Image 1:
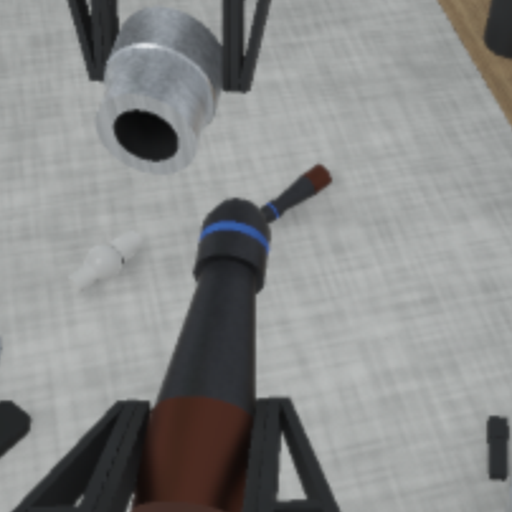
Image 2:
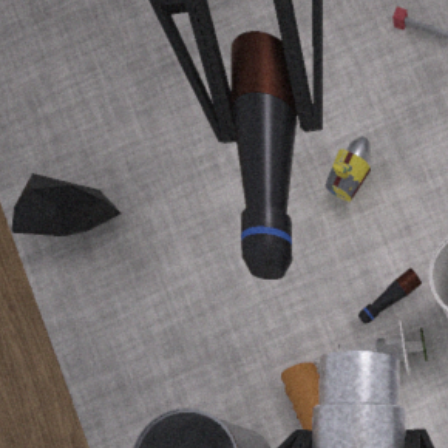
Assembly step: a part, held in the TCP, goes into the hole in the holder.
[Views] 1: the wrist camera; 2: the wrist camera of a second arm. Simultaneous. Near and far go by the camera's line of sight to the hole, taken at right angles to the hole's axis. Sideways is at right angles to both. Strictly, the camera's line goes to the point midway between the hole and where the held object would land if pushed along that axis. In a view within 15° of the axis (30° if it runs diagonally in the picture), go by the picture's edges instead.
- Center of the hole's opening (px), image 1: (146, 136)
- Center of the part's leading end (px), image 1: (239, 214)
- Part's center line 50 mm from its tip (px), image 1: (194, 481)
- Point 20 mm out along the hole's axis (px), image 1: (120, 214)
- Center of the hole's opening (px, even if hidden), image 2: (359, 360)
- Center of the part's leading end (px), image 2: (267, 273)
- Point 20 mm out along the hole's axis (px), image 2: (360, 281)
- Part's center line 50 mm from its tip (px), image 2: (264, 82)
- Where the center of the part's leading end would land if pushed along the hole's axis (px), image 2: (265, 357)
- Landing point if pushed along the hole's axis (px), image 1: (259, 131)

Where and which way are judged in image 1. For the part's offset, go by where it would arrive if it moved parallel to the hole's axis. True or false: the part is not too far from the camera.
True

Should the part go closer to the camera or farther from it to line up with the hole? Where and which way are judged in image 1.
Farther

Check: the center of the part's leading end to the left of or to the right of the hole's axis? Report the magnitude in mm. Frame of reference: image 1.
Right, 19.4 mm

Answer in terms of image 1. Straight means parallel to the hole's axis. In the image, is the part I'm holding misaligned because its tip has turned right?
No

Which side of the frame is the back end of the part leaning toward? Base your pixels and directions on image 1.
Right

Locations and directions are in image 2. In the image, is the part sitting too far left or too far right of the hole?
Left

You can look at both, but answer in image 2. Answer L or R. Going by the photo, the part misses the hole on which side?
L
